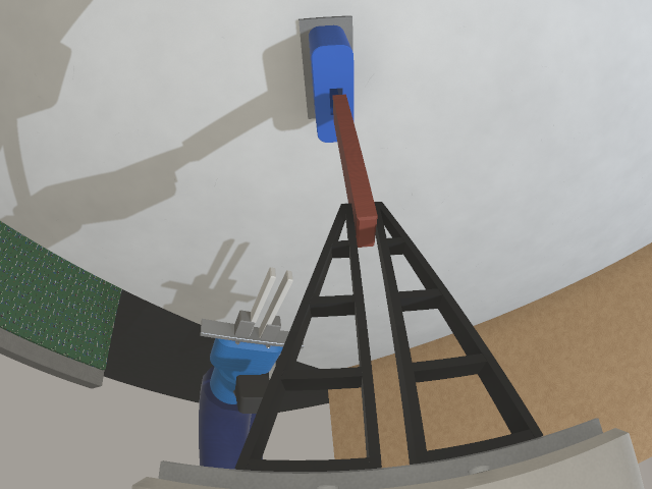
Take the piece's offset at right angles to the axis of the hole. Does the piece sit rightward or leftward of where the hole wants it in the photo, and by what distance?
Rightward, 1.0 mm

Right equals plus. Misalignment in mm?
1.0 mm

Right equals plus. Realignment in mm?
-1.0 mm
